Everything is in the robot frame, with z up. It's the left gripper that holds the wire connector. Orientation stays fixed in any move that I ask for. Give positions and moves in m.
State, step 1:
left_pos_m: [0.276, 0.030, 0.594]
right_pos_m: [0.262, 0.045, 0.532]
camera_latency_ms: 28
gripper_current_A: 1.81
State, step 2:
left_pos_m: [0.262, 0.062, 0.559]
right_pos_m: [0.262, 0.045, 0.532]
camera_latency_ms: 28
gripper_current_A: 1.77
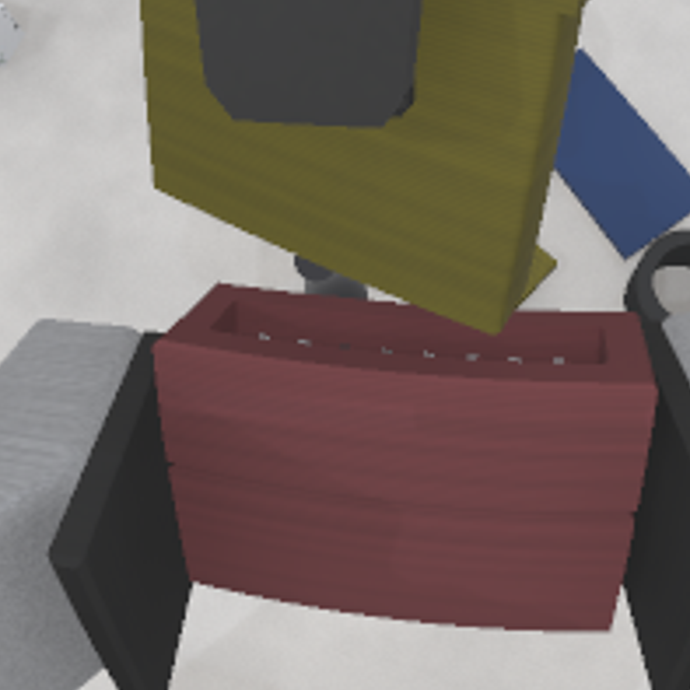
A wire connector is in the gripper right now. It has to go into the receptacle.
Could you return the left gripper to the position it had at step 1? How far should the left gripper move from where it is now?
[0.014, -0.032, 0.035]

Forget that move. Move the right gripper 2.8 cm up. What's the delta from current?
[0.000, 0.000, 0.028]

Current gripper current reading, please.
1.77 A
